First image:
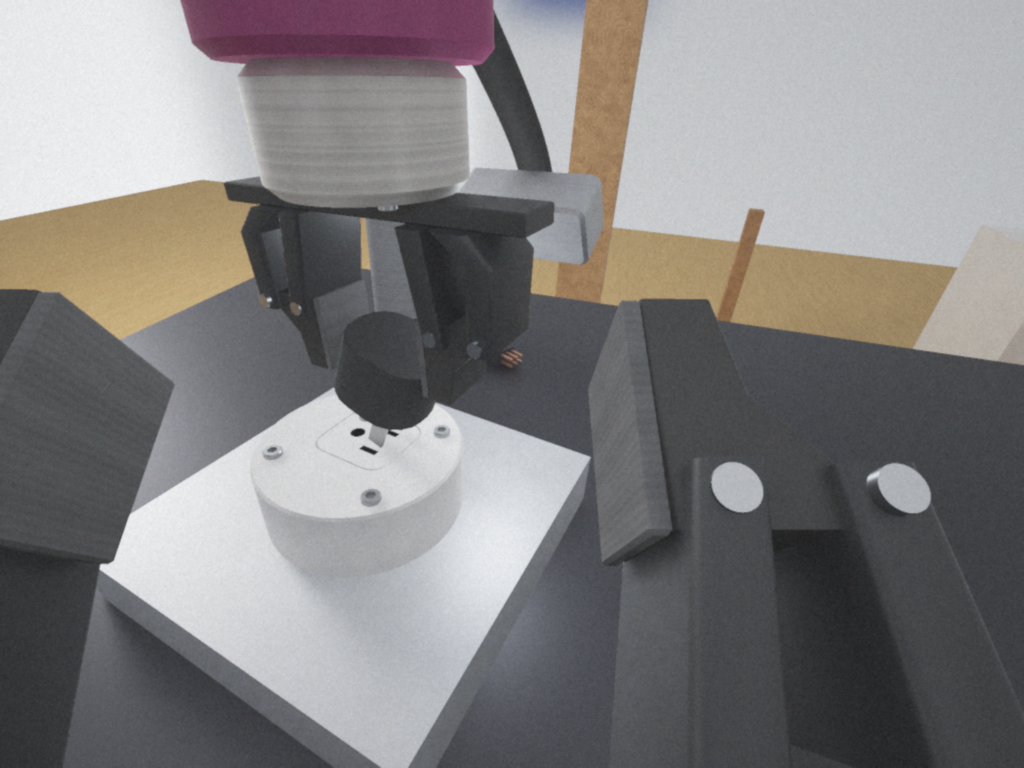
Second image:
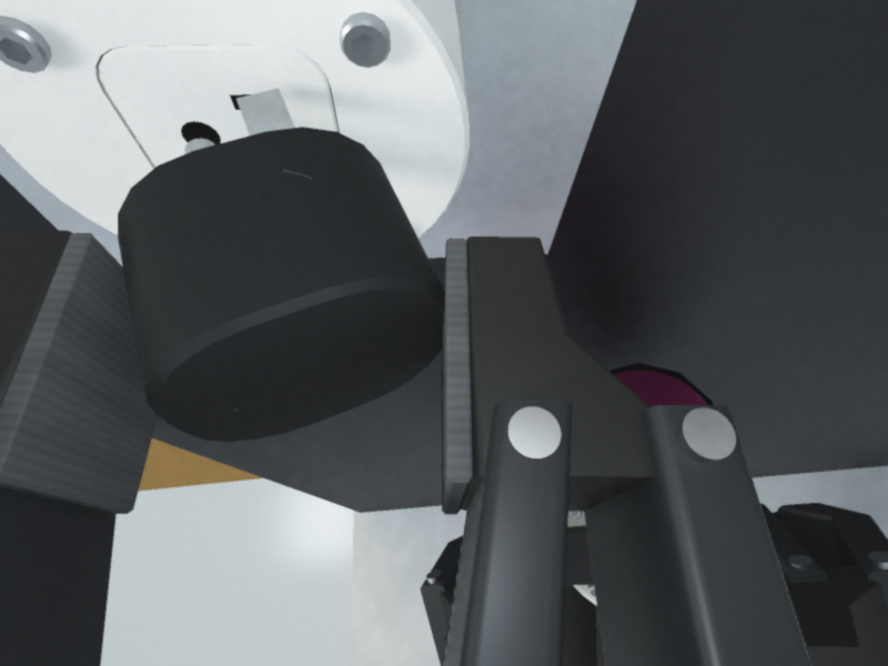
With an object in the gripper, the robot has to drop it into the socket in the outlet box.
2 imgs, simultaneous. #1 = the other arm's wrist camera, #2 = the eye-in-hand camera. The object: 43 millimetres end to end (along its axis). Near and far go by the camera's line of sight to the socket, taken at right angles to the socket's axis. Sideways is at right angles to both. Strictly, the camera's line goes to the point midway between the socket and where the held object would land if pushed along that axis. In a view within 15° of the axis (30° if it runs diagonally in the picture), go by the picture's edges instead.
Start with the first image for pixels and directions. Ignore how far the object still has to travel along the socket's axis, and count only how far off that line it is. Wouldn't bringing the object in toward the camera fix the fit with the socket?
Yes

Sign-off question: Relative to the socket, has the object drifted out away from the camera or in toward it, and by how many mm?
Out away from the camera, 1 mm

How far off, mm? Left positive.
-3 mm

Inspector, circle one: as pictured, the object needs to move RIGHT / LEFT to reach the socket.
Left

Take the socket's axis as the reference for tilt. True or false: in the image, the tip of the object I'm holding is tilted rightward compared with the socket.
False

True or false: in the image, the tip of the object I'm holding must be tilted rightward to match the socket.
True

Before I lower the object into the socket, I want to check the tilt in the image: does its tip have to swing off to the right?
Yes

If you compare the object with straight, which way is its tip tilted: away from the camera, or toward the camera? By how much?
Away from the camera, 14 degrees
